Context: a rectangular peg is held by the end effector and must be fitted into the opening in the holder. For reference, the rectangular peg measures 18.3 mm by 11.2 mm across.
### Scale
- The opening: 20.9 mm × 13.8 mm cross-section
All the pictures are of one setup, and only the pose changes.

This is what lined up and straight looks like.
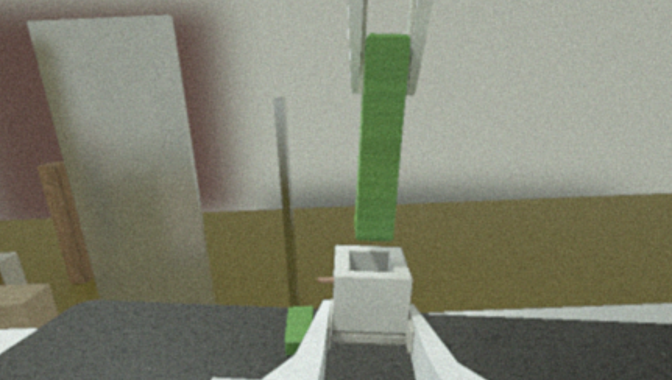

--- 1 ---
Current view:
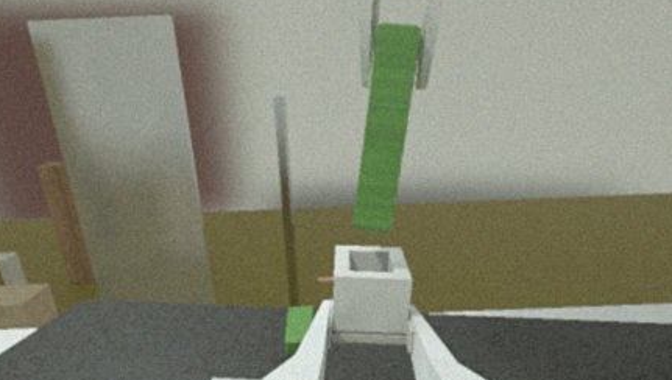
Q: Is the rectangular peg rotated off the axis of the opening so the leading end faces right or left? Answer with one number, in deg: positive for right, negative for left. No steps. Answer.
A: -4.1
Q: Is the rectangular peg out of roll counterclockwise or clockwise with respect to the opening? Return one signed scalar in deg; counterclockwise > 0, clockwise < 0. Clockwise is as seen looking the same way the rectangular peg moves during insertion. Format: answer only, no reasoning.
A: -8.1
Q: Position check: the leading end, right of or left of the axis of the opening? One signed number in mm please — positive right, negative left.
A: 0.0
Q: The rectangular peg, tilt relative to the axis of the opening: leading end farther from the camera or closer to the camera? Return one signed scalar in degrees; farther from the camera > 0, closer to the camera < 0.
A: -8.7
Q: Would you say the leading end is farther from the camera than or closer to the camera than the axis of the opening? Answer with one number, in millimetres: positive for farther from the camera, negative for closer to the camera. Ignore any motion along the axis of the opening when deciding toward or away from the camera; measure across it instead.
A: -2.4
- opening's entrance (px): (370, 260)
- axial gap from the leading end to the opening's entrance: 11.3 mm

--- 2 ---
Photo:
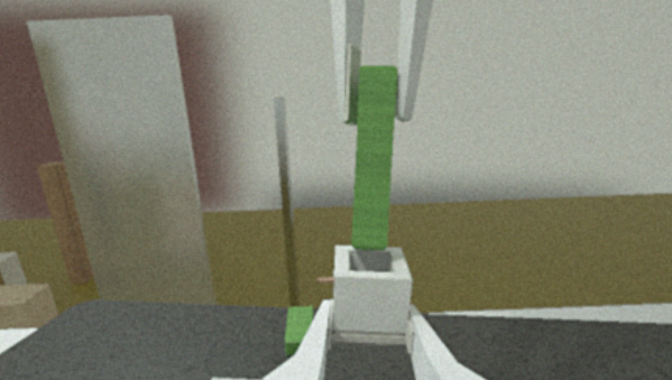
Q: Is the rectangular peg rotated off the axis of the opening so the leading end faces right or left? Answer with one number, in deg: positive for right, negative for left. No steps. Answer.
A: 0.8
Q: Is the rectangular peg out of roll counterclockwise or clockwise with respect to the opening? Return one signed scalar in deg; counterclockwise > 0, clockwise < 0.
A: -2.0
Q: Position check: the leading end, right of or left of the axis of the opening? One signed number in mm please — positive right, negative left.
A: -1.1
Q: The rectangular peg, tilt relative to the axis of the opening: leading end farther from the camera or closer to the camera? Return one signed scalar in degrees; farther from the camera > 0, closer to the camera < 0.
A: -13.9
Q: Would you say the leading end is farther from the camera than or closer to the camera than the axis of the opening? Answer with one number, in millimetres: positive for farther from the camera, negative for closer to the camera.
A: 6.1
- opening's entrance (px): (370, 260)
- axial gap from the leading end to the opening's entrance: 2.2 mm

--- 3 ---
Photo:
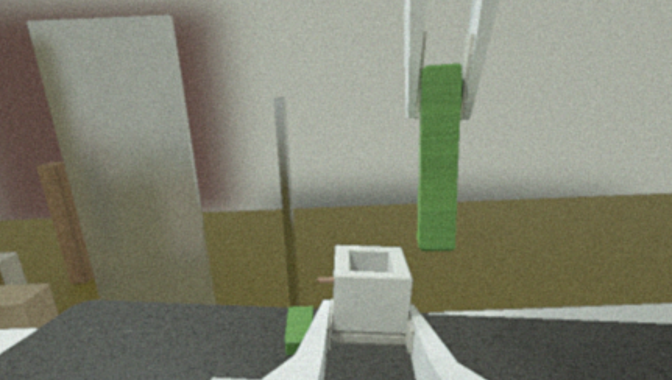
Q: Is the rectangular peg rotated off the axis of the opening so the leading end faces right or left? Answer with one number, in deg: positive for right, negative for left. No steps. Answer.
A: 5.1
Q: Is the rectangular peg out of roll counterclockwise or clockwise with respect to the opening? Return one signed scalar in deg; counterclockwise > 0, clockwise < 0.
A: -6.3
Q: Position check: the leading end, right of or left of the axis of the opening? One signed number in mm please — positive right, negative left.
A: 20.5
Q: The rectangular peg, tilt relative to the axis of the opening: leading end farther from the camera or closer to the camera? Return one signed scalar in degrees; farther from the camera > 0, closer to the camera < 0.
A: -5.6
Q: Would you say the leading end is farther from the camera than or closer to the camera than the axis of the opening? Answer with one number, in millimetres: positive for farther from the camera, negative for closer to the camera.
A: 12.0
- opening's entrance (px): (370, 260)
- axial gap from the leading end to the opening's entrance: 2.8 mm

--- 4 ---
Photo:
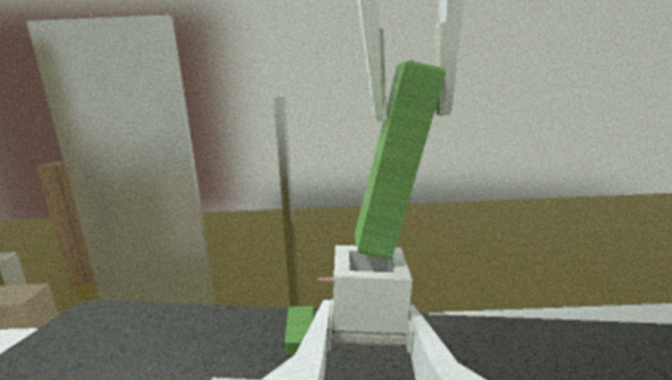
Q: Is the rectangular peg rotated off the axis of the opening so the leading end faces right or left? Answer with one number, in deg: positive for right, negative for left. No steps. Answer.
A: -10.6
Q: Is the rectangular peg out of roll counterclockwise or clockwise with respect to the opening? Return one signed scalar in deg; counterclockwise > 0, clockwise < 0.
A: 1.2
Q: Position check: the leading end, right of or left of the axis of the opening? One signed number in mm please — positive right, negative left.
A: 0.1
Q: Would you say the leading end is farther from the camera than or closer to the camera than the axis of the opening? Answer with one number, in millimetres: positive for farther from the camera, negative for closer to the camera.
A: 2.1
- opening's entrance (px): (370, 260)
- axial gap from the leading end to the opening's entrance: 3.4 mm

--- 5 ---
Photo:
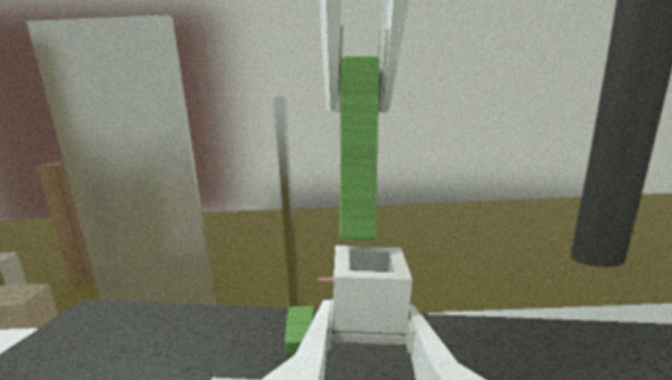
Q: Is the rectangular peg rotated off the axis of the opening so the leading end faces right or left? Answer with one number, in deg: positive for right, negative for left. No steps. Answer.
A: 2.8
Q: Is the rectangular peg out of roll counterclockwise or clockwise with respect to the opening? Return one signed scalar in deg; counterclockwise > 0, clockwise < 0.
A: 1.9
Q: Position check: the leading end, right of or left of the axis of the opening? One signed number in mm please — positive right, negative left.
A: -5.1
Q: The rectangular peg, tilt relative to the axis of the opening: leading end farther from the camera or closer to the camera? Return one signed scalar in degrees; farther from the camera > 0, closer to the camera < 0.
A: -10.3
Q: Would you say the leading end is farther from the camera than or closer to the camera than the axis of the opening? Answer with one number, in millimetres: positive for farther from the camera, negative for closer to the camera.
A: 9.8
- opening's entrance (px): (370, 260)
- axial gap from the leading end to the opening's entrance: 4.4 mm

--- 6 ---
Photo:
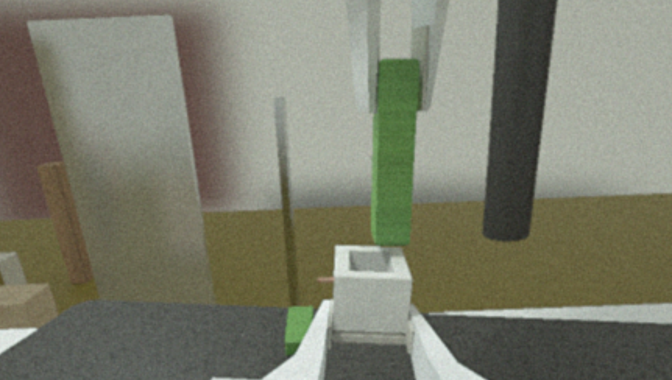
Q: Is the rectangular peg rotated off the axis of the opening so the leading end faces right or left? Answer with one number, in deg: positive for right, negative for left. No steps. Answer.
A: 2.6
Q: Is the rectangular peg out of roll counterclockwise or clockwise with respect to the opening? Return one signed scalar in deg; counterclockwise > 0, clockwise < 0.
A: 1.8
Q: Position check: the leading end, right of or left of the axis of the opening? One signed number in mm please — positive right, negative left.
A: 5.5
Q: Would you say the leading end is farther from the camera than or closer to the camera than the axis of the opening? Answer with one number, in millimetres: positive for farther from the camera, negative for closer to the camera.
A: 12.1
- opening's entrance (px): (370, 260)
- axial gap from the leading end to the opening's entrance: 4.1 mm

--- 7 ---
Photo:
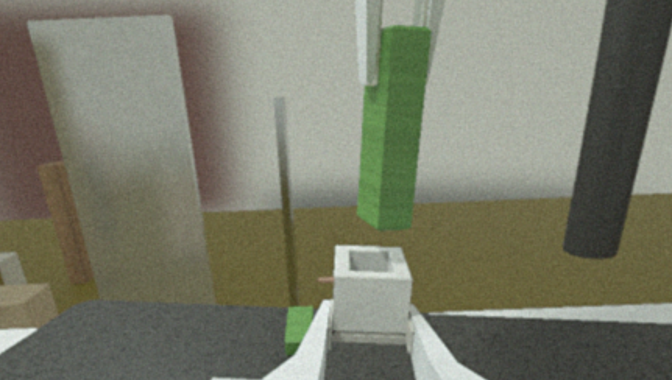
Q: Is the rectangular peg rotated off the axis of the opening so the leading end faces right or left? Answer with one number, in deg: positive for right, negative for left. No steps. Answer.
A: 0.0
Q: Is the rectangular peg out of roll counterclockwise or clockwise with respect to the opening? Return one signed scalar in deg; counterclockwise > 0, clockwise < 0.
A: 18.3
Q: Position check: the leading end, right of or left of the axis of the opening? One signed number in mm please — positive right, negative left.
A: 3.0
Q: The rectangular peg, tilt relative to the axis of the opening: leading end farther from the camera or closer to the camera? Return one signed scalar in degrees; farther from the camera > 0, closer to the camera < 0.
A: 0.0
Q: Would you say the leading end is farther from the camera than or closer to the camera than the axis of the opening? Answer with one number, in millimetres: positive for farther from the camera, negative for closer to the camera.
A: 4.2
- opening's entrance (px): (370, 260)
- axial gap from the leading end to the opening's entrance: 11.3 mm
